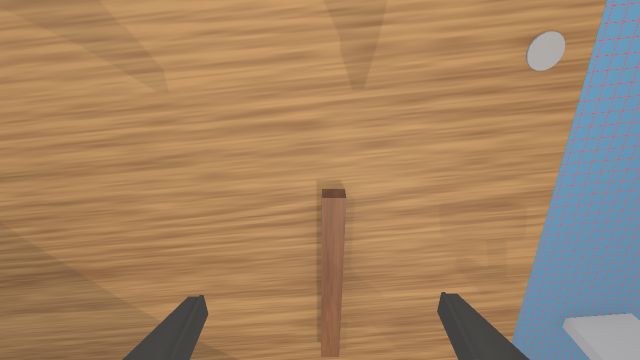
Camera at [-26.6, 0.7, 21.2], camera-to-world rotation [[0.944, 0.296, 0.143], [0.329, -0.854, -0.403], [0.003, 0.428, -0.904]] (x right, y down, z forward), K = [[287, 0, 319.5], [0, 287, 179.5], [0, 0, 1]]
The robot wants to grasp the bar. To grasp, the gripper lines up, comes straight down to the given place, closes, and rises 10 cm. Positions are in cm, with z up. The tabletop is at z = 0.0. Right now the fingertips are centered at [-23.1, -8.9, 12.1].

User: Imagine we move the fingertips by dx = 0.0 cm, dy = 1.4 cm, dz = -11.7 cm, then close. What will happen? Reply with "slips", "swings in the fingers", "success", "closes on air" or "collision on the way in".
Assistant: closes on air

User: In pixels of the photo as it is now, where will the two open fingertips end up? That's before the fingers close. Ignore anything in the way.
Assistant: [262, 170] and [392, 168]

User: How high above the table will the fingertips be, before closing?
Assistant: 0.4 cm

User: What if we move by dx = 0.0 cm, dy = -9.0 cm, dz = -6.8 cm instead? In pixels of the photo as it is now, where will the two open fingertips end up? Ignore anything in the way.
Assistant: [218, 310] and [348, 309]

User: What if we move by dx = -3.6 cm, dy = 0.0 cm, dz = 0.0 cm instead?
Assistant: [121, 284] and [363, 281]
